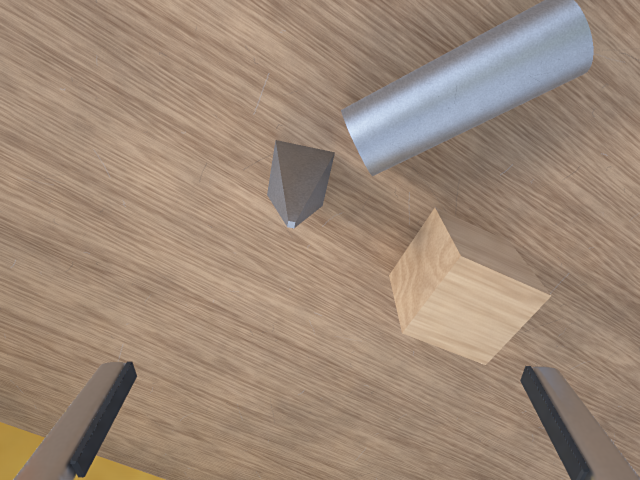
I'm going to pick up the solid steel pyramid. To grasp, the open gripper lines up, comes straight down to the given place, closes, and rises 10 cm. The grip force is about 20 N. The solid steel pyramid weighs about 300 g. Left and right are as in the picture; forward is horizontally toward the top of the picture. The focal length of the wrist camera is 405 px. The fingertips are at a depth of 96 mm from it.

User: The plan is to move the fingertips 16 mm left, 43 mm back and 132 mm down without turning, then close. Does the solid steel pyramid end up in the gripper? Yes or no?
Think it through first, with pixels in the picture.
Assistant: Open fingertips: (219, 244) and (378, 245)
Their height above the table: 50 mm
Way in: clear.
Between the pads: nothing. They close 14 mm to the side of it.
Answer: No

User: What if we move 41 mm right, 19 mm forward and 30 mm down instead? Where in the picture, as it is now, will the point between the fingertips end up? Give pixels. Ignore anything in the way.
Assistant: (477, 241)

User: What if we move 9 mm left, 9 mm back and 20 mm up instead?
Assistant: (282, 475)

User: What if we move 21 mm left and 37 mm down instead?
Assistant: (262, 279)

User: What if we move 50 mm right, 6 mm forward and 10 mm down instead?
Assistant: (528, 324)

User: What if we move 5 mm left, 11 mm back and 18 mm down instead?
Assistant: (308, 349)

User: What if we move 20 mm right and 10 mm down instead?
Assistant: (404, 340)

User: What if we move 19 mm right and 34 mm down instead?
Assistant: (389, 285)

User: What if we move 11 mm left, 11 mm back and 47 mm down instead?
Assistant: (295, 288)
